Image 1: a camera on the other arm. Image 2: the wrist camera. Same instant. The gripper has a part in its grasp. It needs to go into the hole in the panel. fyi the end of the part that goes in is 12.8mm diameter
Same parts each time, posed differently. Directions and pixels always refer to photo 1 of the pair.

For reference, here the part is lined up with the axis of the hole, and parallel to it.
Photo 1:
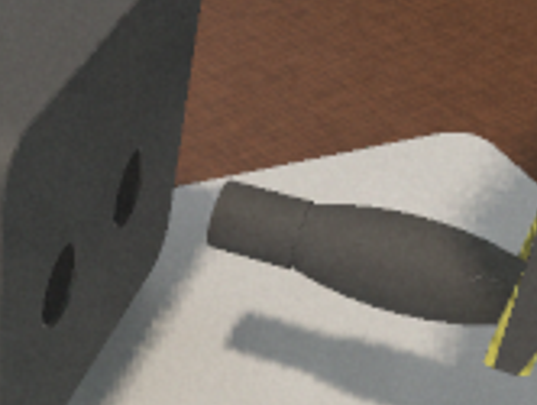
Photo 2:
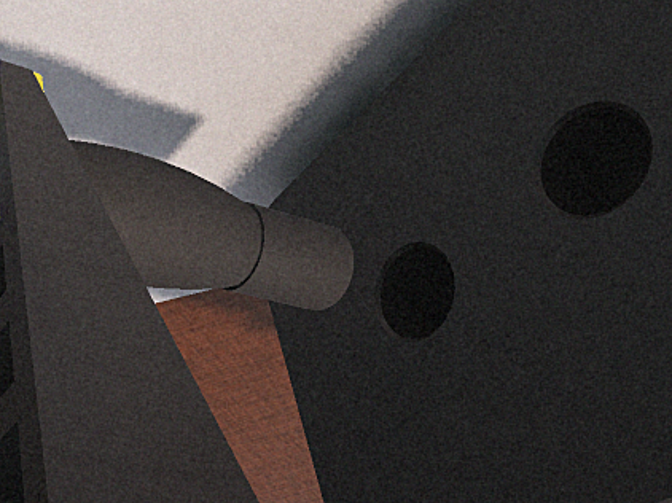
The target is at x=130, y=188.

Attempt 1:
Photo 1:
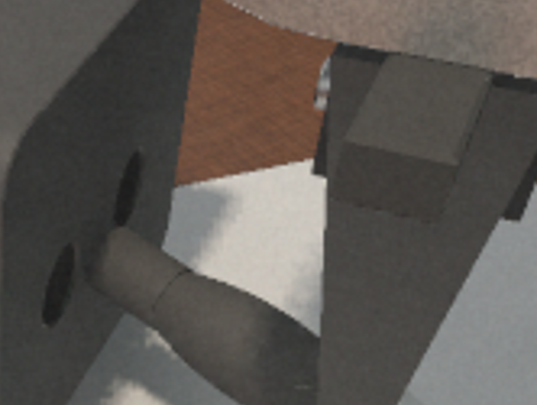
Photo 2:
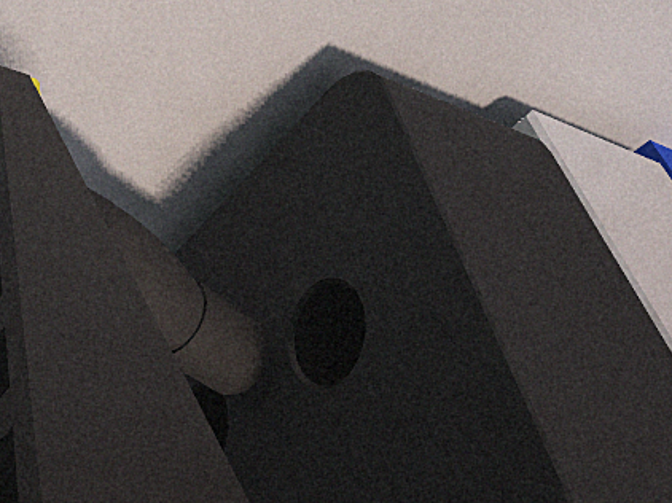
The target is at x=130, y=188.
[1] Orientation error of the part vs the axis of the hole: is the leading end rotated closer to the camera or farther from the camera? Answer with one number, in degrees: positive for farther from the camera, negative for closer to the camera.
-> 12.5
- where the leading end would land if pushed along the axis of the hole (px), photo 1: x=96, y=253

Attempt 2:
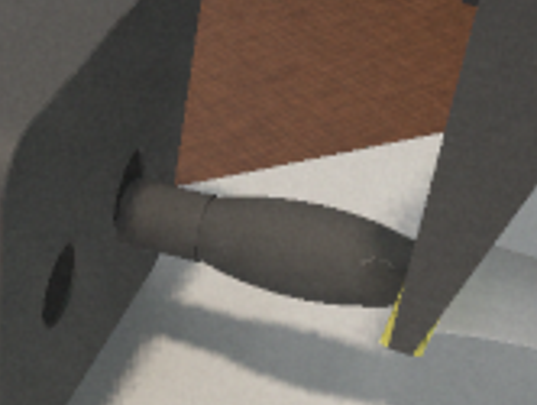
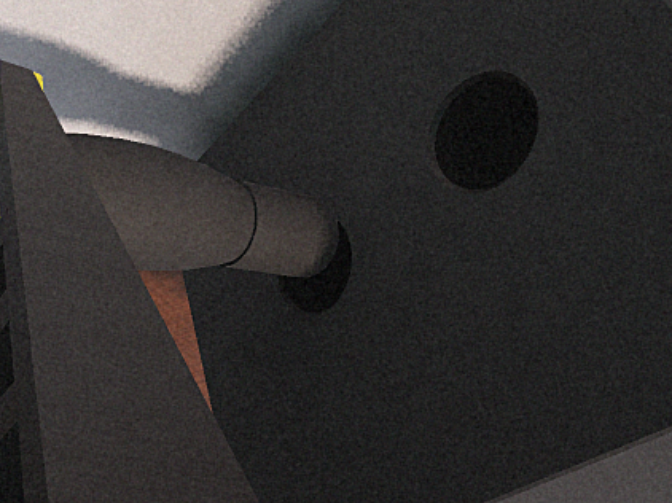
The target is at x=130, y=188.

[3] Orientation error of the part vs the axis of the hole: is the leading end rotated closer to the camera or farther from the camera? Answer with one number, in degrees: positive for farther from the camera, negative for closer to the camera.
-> 3.0
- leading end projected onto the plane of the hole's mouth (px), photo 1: x=125, y=210

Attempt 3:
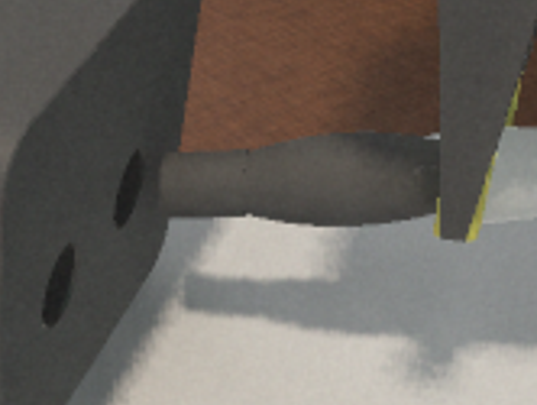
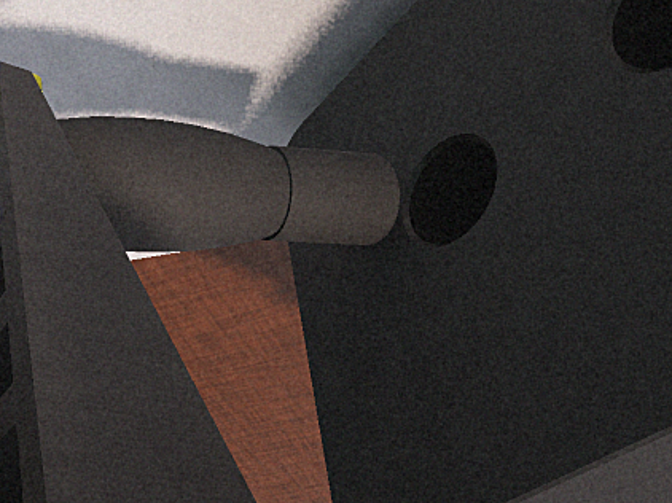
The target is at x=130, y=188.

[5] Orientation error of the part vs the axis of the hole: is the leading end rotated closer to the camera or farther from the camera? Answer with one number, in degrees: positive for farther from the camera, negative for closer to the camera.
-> -4.5
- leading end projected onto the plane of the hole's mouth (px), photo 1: x=144, y=180

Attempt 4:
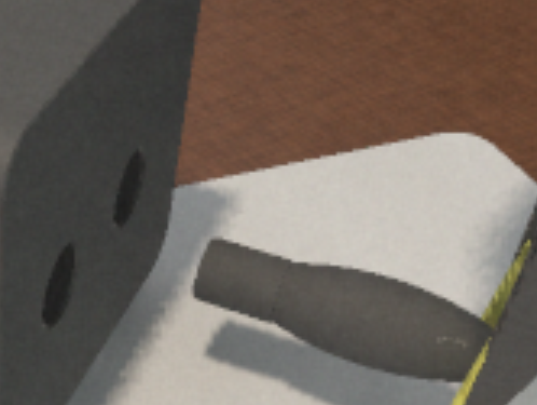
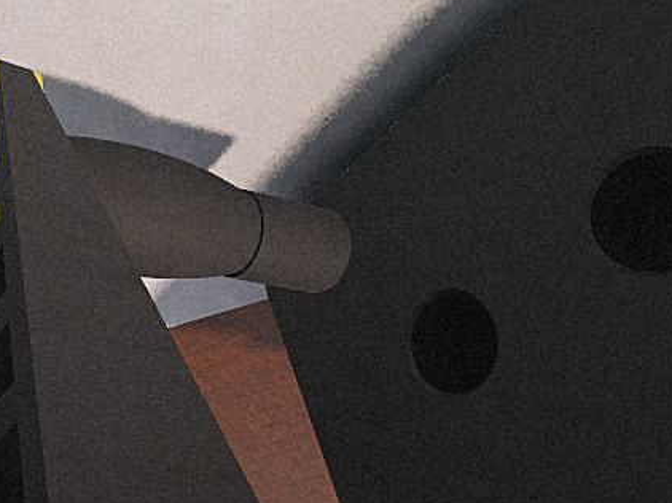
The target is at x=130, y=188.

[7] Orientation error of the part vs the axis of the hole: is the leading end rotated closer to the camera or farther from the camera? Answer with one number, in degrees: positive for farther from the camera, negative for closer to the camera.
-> -1.4
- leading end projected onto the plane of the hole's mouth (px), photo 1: x=126, y=245
